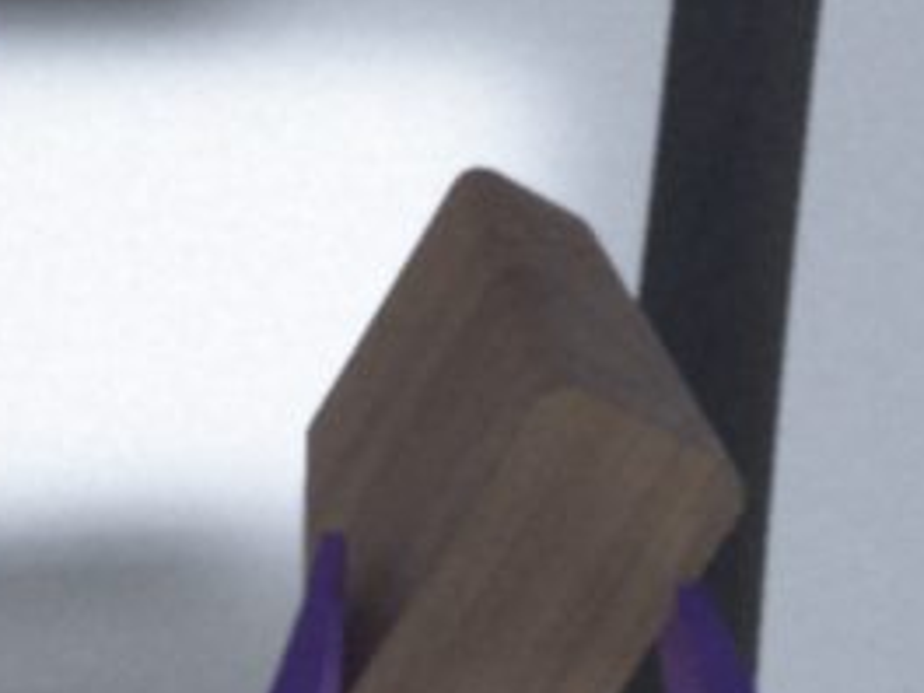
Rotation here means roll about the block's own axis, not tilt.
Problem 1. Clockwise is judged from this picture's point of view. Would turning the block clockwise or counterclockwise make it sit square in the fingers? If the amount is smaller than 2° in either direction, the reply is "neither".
Counterclockwise
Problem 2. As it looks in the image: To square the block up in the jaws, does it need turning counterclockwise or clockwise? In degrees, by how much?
30° counterclockwise
